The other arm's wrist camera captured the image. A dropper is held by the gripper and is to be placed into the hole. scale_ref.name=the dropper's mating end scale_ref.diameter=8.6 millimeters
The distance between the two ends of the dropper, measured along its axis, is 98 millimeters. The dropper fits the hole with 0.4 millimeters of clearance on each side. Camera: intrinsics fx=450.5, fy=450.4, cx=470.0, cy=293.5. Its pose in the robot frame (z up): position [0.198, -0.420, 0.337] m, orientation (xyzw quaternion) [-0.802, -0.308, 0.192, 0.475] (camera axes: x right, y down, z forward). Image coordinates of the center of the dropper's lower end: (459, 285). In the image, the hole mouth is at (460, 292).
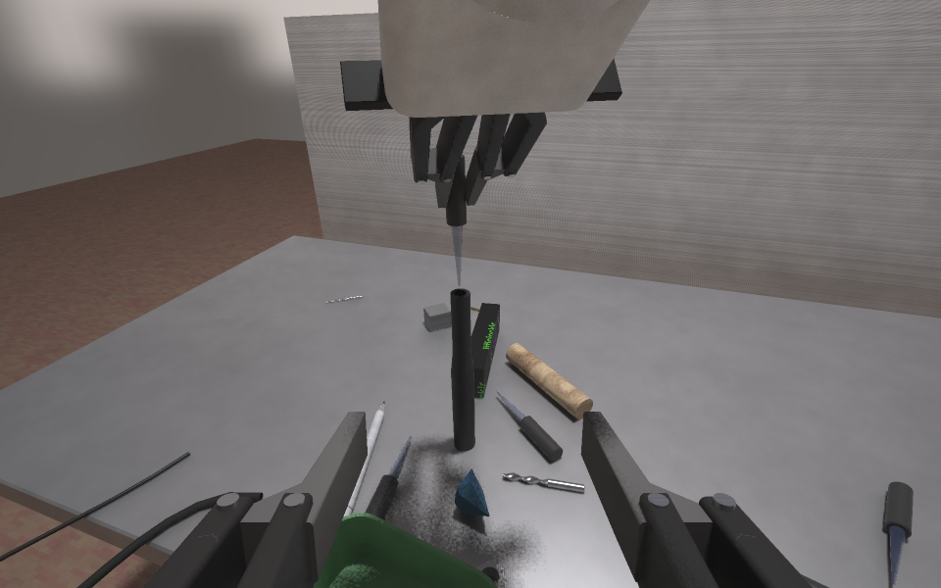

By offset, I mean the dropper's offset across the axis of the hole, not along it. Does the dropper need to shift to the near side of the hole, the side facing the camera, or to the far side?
near
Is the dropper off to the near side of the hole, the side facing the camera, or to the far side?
far
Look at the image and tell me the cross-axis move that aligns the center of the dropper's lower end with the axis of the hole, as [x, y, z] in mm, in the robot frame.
[2.8, -2.1, 0.0]
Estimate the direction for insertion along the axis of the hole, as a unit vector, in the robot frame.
[0.00, 0.00, -1.00]
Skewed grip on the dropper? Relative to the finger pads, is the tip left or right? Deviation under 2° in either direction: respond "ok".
ok
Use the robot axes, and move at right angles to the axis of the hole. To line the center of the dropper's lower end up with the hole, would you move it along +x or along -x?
+x
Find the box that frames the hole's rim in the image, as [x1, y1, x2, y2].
[454, 289, 466, 295]
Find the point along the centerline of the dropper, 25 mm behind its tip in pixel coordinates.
(458, 255)
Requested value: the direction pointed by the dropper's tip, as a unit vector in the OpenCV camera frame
[0.03, 0.89, 0.46]
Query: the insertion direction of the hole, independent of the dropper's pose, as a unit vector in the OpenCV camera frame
[0.02, 0.88, 0.48]
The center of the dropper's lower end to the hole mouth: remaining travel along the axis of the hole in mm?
4 mm
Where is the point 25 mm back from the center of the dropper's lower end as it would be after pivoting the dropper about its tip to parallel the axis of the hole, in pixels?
(458, 256)
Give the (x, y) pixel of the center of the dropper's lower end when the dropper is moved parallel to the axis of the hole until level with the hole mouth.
(459, 290)
